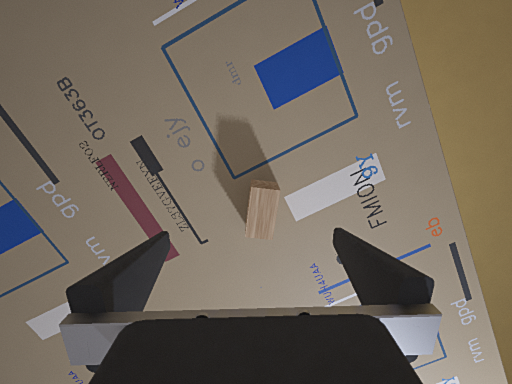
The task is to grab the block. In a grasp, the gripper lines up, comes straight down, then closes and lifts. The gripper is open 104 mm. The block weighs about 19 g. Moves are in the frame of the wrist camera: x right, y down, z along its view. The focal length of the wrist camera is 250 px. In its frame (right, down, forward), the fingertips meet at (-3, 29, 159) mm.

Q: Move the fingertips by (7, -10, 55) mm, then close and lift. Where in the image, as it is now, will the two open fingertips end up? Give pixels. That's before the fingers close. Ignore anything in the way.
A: (200, 216) and (321, 213)

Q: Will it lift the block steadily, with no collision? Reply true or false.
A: false

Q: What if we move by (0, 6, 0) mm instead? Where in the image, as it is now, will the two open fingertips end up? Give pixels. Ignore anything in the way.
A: (169, 248) and (333, 244)

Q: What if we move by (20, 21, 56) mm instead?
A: (215, 251) and (335, 249)

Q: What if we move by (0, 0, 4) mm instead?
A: (172, 238) and (330, 235)

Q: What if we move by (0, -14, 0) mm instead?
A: (169, 217) and (333, 213)
